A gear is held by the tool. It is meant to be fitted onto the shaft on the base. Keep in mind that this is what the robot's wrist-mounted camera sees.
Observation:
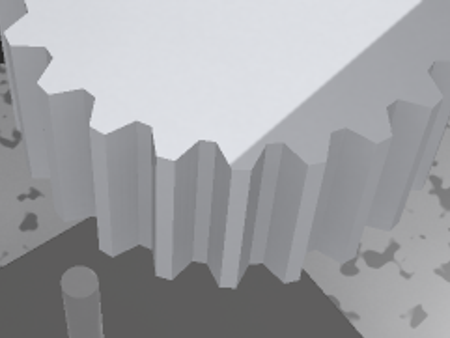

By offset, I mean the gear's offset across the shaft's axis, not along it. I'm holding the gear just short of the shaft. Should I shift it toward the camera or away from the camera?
I should shift it toward the camera.

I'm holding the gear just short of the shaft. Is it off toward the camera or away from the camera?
It's off away from the camera.

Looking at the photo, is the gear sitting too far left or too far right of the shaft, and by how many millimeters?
Too far right, 21.0 mm

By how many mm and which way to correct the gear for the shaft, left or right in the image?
21.0 mm left

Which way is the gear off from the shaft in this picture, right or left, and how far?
Right, 21.0 mm
